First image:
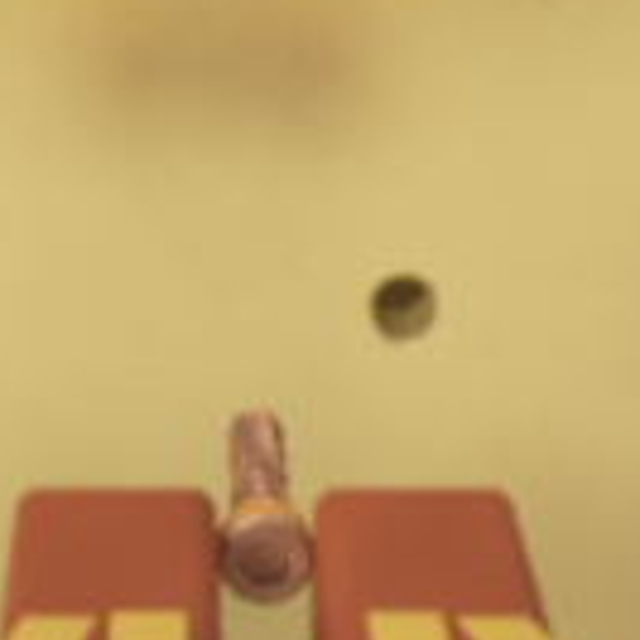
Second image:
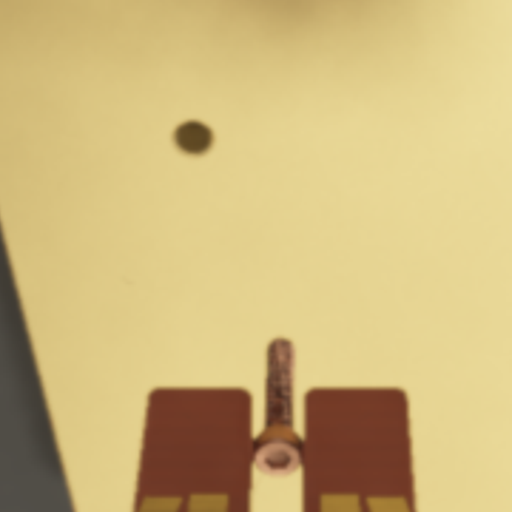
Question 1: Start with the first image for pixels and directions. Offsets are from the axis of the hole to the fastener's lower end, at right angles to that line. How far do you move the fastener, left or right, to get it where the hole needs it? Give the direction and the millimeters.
9.8 mm right

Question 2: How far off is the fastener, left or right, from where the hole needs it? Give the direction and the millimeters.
9.8 mm left

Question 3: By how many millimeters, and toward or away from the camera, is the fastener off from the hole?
6.5 mm toward the camera.

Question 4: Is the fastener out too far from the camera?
No

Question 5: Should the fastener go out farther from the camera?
Yes
